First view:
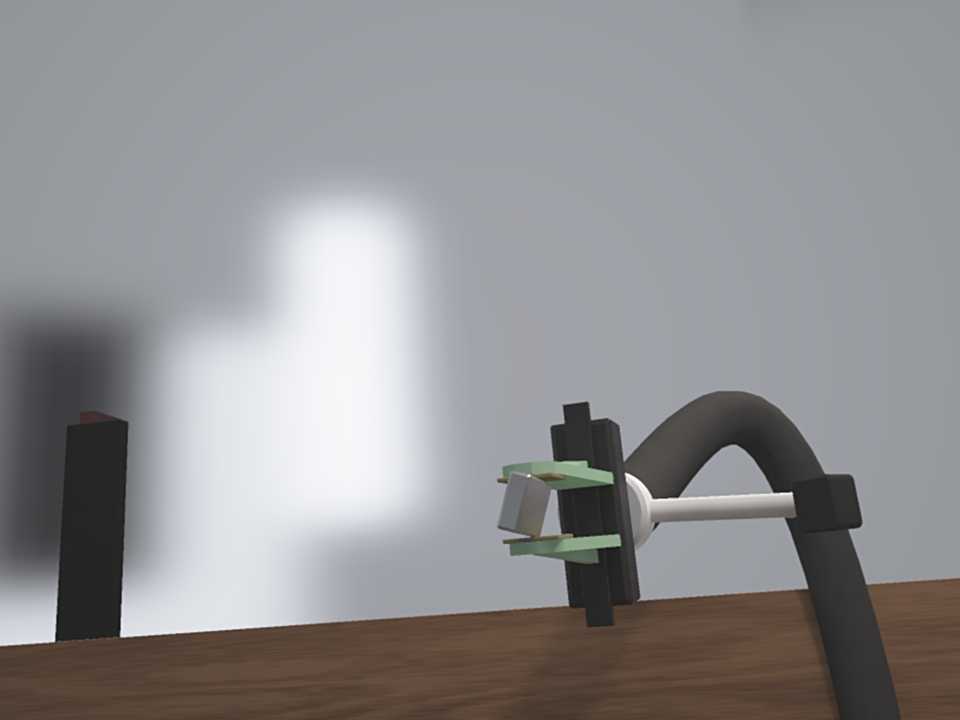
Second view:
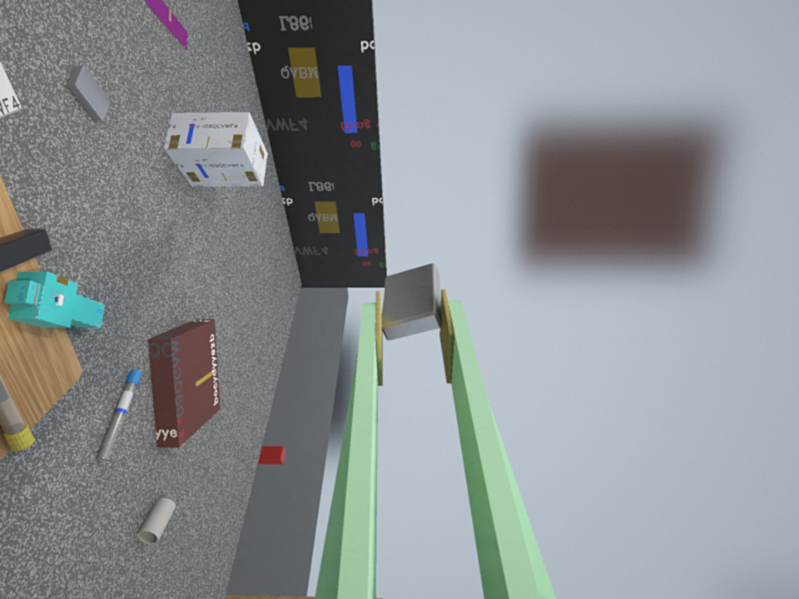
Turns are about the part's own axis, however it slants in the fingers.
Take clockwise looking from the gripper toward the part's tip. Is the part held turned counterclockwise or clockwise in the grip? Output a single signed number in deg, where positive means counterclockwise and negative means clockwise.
+19
